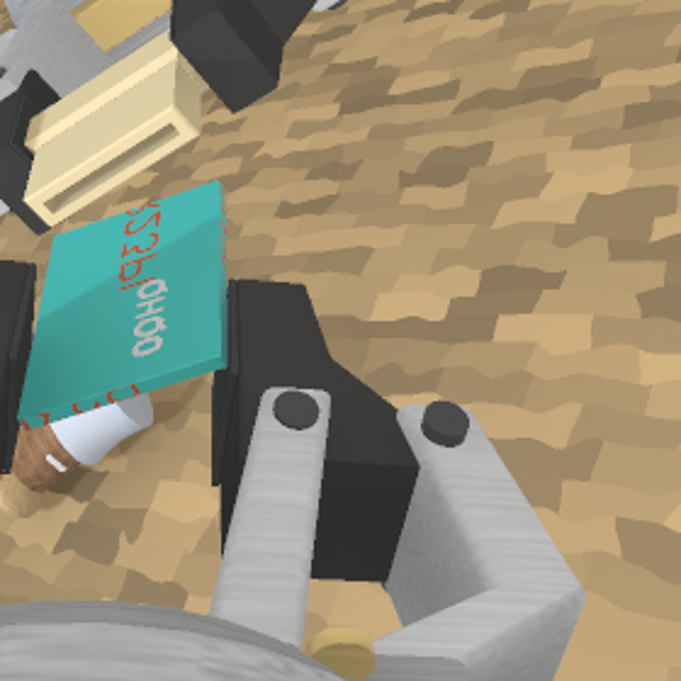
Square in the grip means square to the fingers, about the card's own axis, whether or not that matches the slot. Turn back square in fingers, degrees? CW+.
+29°
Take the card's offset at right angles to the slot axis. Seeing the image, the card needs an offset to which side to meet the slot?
The left
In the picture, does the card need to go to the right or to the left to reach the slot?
It needs to go to the left.
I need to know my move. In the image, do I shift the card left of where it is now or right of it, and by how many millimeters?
Left of it, 4.7 mm
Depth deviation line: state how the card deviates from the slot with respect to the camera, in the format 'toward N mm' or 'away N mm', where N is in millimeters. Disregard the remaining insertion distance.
toward 5.4 mm
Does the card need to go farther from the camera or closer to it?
Farther from the camera, by 5.4 mm.
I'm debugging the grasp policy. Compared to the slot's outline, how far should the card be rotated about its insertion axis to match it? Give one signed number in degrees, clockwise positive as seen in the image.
-14°
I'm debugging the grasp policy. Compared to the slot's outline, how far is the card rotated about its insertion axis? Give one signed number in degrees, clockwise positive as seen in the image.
14°
